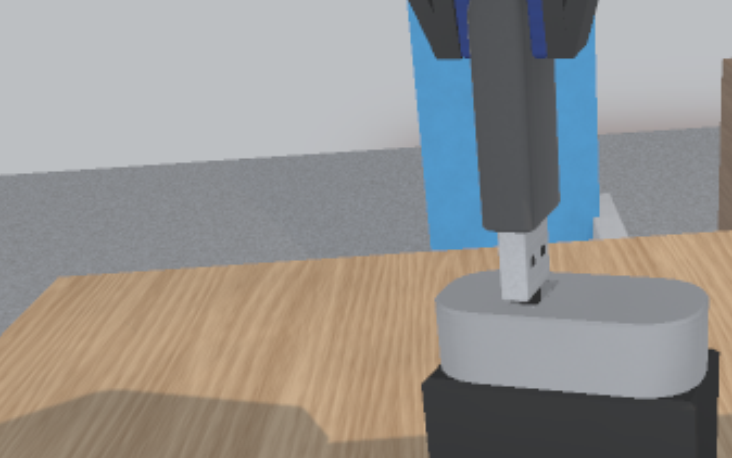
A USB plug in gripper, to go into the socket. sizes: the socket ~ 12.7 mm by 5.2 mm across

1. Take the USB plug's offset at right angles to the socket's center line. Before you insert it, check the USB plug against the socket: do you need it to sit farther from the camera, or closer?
Farther

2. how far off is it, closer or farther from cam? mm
closer, 19 mm

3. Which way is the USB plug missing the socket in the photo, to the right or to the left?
It's missing it to the left.
